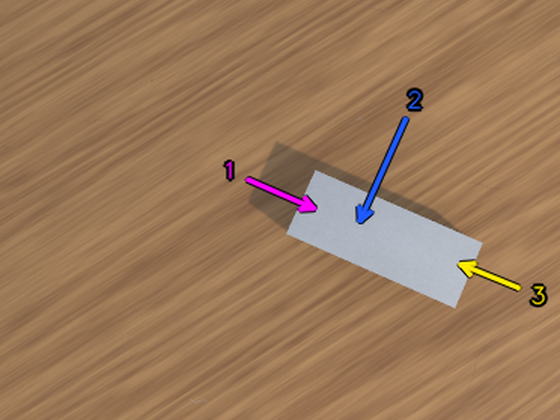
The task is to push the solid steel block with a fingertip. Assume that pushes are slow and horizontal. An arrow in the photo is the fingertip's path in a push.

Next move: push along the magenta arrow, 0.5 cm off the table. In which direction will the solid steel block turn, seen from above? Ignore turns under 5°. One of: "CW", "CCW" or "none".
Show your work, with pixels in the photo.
The push goes from [248, 179] to [313, 208].
In the photo, it goes mostly right.
The center of mass is at [385, 239].
The push's line passes through the center of mass.
Pushing right, through the center of mass, slides it with almost no turn.
Answer: none
